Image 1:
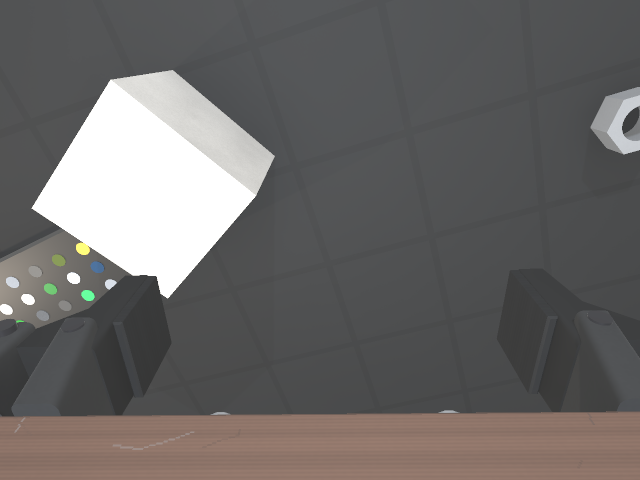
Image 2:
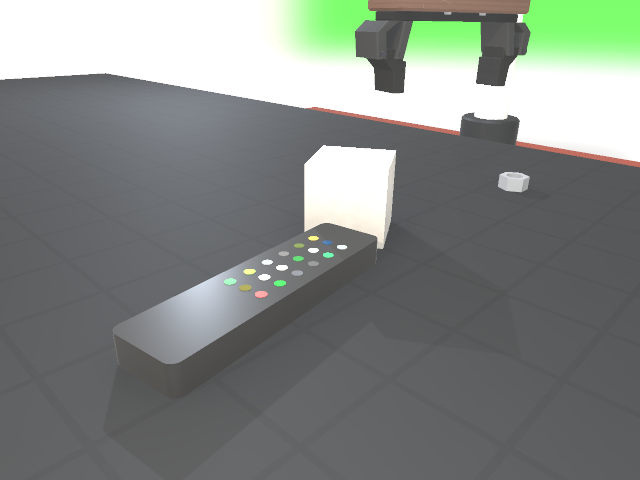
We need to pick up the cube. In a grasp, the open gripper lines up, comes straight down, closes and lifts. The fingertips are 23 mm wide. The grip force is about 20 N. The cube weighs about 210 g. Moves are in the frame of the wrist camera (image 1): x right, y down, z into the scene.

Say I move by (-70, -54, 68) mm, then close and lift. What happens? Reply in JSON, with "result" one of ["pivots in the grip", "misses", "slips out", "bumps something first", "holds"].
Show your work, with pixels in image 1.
Open fingertips: (67, 165) and (277, 160)
Their height above the table: 28 mm
Way in: clear.
The fingers overlap it by 34 mm from their tips.
Width at the pads: 86 mm
Once gripped, the pads press on it head-on.
Weight: about 210 g
Center of mass: (170, 178), 6 mm horizontally from the middle of where it's gripped
The pads can hold that.
Answer: {"result": "holds"}

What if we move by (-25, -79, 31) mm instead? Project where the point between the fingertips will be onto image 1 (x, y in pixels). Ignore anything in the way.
(259, 73)

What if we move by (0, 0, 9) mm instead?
(331, 302)

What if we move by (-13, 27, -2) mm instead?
(283, 405)

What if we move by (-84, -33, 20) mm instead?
(76, 198)

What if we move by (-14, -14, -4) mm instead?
(279, 260)

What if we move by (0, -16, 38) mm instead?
(328, 247)

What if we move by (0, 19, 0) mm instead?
(331, 376)

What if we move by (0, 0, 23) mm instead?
(329, 296)
